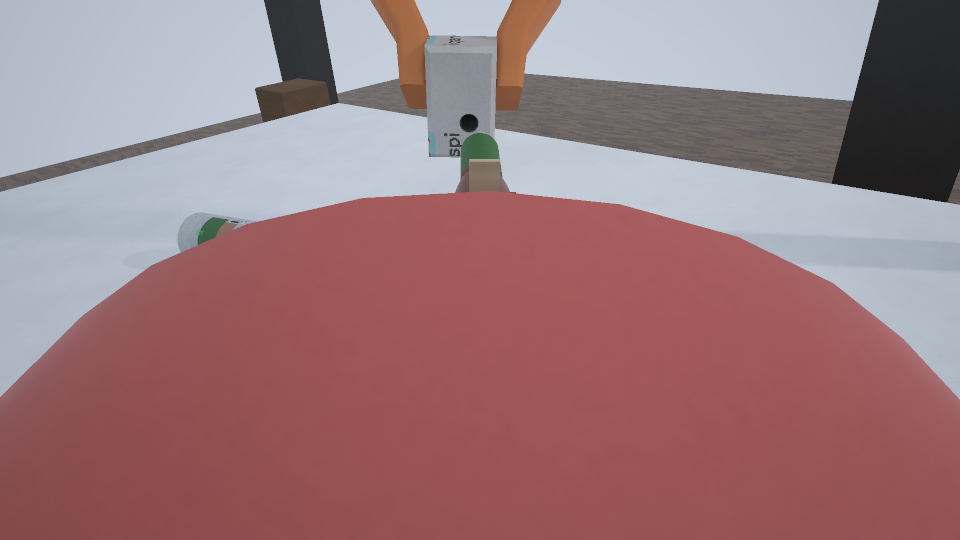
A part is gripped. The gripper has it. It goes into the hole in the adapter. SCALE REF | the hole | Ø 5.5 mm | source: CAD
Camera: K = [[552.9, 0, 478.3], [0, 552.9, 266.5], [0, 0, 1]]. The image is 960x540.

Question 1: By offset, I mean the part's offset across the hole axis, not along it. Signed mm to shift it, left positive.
3.4 mm

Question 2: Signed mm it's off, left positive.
-3.4 mm

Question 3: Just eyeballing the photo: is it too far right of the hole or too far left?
It's too far right.

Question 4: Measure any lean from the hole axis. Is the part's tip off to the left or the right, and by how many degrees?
The left, 2°

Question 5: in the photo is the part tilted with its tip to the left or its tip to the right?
left

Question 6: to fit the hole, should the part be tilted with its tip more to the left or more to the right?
right
